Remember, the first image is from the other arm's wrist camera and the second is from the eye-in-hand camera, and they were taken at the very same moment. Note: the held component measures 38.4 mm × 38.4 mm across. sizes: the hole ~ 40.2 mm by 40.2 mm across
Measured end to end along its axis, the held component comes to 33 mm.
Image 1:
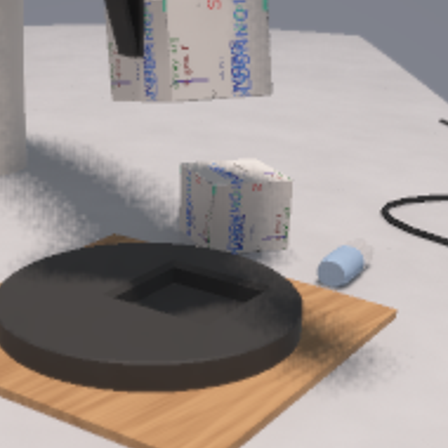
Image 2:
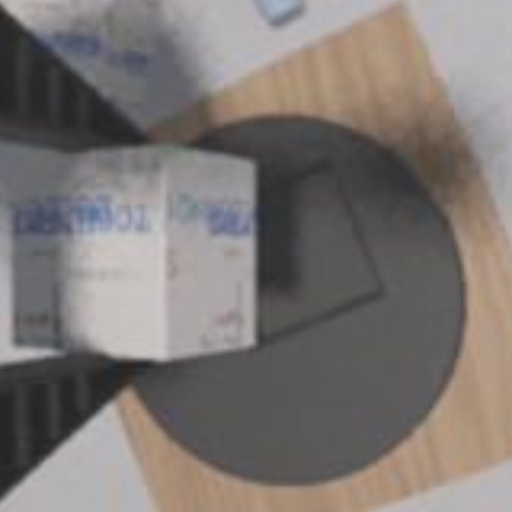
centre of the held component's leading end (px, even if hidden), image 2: (178, 252)
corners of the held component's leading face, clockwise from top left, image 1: (114, 101), (205, 93), (269, 95), (173, 102)
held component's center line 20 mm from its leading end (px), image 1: (187, 39)
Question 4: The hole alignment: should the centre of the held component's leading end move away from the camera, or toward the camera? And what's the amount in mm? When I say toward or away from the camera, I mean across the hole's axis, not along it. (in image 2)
2.0 mm toward
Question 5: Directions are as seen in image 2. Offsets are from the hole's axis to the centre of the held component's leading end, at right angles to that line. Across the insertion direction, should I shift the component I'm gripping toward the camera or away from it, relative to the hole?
I should shift it toward the camera.
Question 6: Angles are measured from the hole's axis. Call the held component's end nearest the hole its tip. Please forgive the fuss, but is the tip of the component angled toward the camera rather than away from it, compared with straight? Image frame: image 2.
Yes
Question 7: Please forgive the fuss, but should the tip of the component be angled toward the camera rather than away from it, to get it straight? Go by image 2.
No
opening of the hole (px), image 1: (188, 290)
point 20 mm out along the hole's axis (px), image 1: (190, 237)
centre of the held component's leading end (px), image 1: (190, 97)
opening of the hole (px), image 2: (289, 253)
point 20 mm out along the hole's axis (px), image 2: (265, 253)
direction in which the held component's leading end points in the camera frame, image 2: [0.39, 0.00, 0.92]
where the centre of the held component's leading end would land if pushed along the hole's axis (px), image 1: (185, 288)
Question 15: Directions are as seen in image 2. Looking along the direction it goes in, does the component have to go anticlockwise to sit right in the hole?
Yes
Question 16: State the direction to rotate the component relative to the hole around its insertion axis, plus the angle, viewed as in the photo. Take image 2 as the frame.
counterclockwise, 23°
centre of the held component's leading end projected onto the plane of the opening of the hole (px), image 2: (282, 253)
